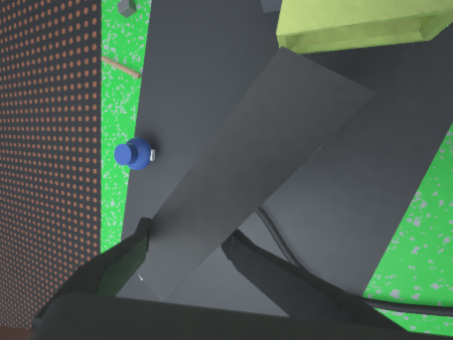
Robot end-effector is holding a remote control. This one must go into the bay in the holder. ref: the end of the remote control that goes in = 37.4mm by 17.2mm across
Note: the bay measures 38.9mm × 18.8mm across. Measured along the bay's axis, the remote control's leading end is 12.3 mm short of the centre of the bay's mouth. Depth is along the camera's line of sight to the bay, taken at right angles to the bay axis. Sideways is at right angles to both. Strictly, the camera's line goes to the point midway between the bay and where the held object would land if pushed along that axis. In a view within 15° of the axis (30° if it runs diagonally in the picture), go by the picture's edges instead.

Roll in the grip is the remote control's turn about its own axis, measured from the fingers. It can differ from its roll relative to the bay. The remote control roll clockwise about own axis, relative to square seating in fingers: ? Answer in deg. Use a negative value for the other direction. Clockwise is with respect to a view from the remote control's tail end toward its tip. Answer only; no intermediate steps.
-35
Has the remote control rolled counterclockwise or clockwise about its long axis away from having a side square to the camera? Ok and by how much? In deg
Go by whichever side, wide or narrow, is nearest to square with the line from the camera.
8° counterclockwise
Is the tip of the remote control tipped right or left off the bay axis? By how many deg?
30° right
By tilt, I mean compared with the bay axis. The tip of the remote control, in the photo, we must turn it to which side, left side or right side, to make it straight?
left
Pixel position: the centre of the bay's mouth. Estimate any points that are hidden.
(351, 37)
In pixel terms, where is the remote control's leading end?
(324, 73)
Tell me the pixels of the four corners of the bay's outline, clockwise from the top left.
(290, 37), (440, 16), (417, 38), (292, 51)
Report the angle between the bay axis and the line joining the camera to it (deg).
73
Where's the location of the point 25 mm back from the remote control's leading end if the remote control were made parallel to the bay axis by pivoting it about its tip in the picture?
(308, 137)
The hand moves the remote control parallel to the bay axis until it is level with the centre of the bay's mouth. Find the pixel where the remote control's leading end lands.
(333, 38)
